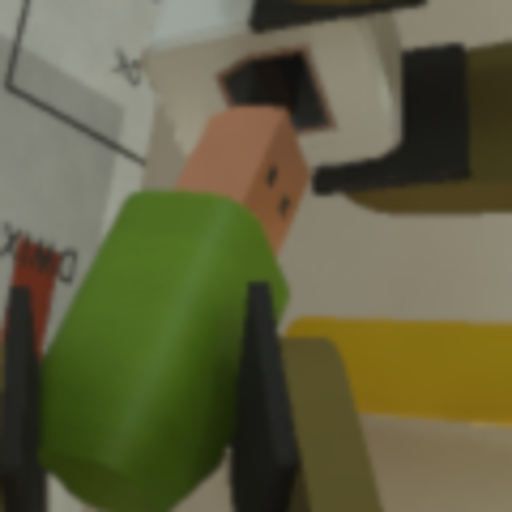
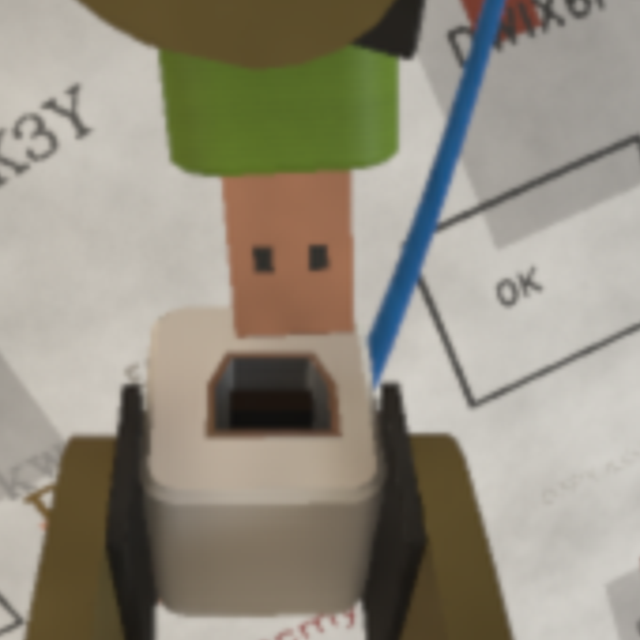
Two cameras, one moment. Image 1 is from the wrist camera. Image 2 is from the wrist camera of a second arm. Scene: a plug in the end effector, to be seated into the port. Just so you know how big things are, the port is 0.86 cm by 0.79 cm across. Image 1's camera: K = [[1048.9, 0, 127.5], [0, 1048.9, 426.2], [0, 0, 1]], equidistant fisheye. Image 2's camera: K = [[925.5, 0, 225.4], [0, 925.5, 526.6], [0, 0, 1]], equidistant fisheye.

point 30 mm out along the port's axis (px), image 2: (281, 18)
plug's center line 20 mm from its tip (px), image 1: (172, 329)
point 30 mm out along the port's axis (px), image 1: (234, 353)
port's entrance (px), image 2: (272, 392)
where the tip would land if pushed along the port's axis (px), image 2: (290, 391)
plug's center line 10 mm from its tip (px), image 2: (286, 178)
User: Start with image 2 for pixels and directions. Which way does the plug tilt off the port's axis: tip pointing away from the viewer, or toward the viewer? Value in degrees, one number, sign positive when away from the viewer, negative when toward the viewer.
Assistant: -15
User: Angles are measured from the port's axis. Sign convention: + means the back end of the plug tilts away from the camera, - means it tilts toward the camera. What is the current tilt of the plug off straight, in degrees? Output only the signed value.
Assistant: +15
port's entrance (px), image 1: (274, 95)
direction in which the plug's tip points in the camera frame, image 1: [0.39, -0.85, 0.36]
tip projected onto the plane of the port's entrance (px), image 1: (268, 84)
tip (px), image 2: (293, 314)
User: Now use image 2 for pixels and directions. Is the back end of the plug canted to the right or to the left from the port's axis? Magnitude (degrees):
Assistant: 5° left
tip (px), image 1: (260, 138)
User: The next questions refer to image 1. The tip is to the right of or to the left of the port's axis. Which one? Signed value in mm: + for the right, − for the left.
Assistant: -1
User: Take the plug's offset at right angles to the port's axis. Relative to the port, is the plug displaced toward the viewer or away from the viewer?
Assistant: Toward the viewer
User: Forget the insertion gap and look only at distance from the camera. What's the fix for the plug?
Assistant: Move it away from the camera.
